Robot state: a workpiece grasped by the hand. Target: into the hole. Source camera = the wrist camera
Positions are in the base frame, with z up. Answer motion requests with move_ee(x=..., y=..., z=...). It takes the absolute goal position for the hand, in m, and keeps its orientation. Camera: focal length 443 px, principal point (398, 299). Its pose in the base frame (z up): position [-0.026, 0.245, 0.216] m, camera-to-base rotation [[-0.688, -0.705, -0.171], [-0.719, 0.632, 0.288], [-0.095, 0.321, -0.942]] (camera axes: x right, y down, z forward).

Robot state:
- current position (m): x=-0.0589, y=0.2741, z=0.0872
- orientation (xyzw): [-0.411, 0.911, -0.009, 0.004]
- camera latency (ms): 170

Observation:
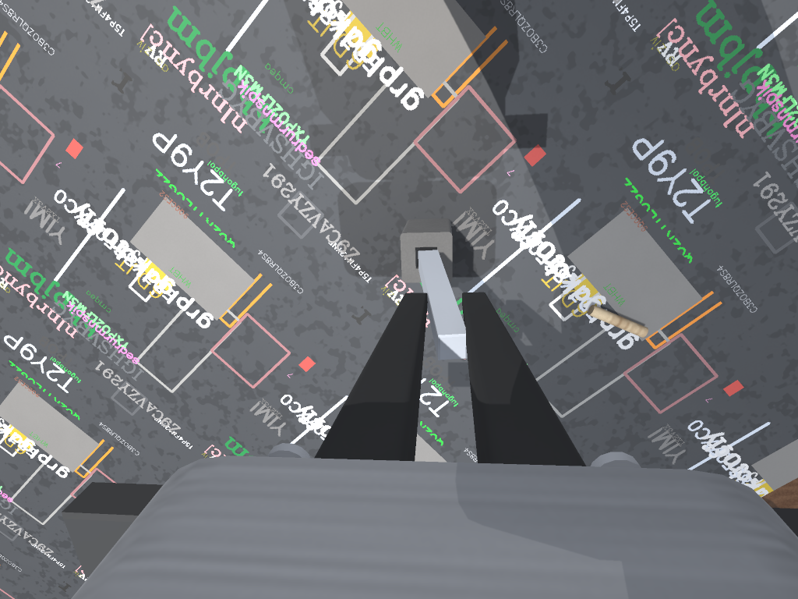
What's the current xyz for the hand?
x=-0.0589, y=0.2741, z=0.0872

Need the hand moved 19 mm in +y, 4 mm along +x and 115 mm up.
move_ee(x=-0.0549, y=0.2931, z=0.2022)

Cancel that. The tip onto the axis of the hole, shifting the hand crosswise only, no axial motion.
move_ee(x=-0.0591, y=0.2753, z=0.0872)
